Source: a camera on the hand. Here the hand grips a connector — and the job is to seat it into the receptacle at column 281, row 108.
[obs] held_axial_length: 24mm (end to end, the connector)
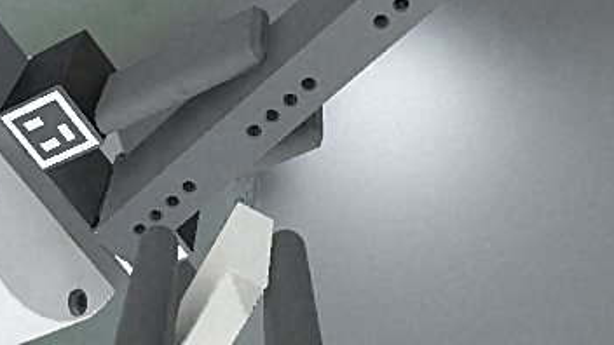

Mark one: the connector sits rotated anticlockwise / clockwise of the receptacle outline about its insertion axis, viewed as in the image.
anticlockwise
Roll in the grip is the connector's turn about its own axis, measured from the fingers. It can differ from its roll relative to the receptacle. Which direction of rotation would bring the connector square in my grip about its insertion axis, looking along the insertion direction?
Counterclockwise
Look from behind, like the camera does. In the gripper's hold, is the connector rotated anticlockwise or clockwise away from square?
It's rotated clockwise by 24.5 degrees.
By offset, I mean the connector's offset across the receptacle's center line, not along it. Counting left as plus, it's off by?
8.8 mm
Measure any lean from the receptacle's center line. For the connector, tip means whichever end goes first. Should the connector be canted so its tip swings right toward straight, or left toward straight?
Left
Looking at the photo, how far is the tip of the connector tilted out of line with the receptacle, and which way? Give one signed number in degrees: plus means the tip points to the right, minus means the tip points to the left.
5.3°
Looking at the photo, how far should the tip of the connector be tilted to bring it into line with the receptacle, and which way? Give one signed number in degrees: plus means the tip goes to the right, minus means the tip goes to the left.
-5.3°
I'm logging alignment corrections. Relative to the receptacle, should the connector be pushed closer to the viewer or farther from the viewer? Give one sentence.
It should be pushed closer to the viewer.
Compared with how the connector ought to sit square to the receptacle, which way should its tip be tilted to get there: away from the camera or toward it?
Toward it
